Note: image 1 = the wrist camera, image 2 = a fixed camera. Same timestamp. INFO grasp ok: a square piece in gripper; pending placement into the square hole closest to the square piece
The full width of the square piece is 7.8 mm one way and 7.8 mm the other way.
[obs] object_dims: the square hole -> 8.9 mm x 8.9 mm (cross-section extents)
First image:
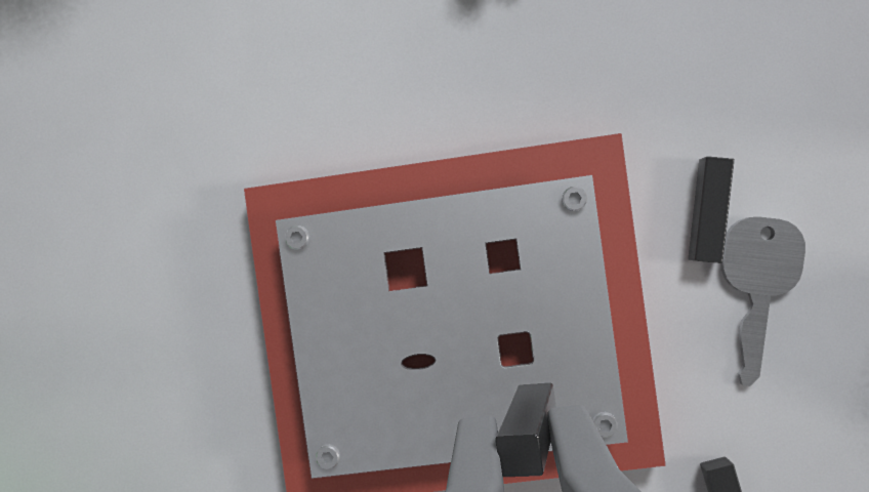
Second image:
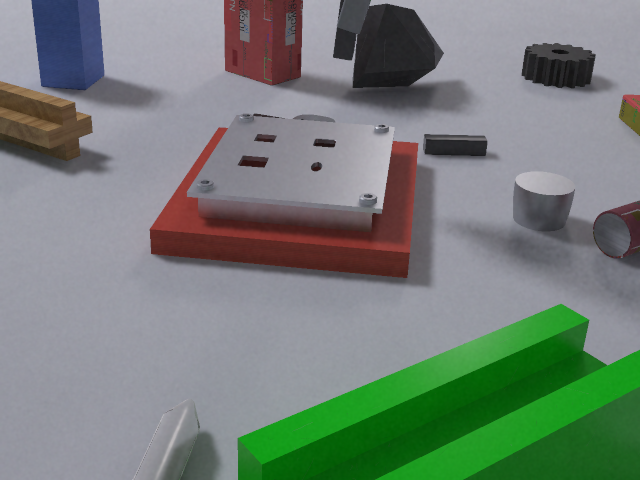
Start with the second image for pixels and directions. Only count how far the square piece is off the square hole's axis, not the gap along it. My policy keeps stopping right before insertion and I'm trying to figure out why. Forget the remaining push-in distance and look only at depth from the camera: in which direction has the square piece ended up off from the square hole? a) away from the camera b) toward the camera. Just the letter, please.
a
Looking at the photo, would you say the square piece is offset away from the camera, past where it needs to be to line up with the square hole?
Yes
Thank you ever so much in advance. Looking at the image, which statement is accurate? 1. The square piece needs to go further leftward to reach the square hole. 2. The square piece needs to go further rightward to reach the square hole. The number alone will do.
1
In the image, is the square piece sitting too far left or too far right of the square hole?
Right
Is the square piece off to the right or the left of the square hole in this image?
The right
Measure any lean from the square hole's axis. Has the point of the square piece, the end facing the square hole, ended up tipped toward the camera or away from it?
Away from it
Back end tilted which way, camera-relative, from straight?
Toward the camera.
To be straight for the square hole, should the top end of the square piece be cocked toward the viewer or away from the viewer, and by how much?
Away from the viewer, 12°
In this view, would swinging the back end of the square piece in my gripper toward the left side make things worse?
No
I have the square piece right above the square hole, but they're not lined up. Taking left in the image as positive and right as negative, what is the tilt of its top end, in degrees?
-5°
